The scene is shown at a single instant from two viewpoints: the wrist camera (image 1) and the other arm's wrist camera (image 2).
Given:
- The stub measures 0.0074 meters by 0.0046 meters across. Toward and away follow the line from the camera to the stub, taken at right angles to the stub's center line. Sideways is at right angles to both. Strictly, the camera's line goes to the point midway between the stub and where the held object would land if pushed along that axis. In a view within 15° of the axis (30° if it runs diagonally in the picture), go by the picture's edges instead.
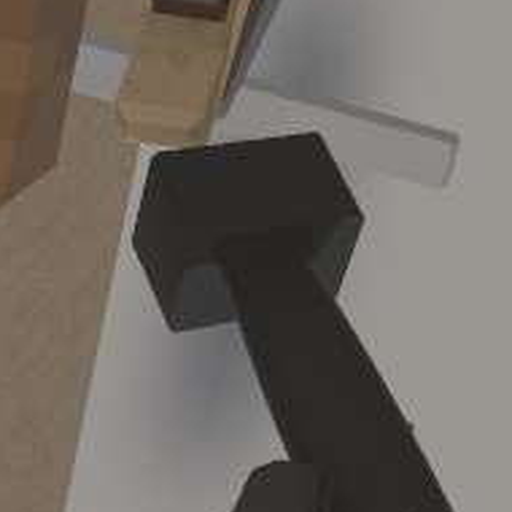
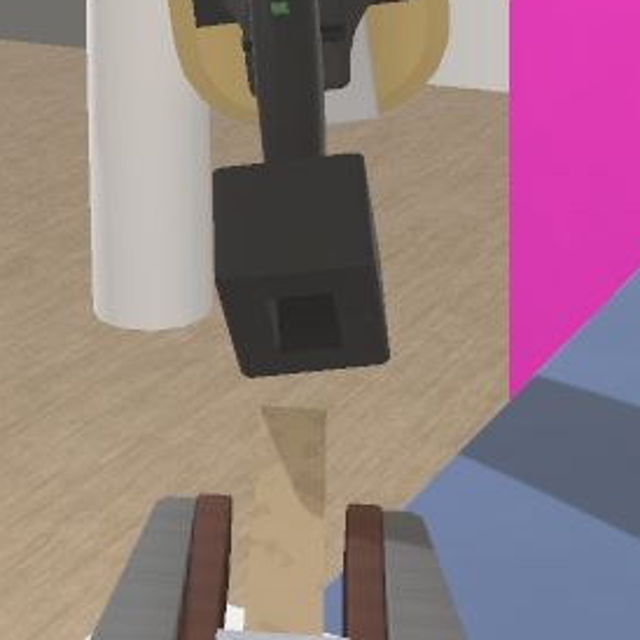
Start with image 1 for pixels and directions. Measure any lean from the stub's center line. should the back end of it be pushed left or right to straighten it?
left
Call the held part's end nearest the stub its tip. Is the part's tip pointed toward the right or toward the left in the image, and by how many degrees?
Toward the left, 31°
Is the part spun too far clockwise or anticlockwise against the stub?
clockwise
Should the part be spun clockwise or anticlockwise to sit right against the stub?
anticlockwise
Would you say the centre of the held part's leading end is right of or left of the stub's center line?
Right
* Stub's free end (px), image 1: x=157, y=135
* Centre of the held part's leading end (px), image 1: x=225, y=186
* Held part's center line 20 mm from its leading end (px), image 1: x=315, y=372
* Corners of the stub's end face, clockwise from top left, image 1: x=126, y=121, x=189, y=129, x=189, y=148, x=127, y=140
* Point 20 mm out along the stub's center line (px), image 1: x=100, y=309
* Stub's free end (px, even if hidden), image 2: x=292, y=445
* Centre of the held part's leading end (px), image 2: x=305, y=324
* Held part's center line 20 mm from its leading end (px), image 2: x=291, y=111
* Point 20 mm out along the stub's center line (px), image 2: x=298, y=312
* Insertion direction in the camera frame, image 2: [-0.06, 0.25, -0.97]
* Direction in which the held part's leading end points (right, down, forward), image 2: [0.03, 0.71, -0.71]
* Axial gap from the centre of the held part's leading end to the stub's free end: 0.0056 m
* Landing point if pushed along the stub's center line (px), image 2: x=303, y=362
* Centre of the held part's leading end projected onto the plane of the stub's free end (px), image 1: x=238, y=141
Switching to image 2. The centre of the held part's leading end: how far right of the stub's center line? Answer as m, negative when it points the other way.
+0.0006
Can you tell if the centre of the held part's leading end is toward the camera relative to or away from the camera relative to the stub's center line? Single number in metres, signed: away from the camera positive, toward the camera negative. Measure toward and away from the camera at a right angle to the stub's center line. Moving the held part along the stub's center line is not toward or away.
-0.0067
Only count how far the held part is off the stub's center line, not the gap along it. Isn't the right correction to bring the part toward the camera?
No
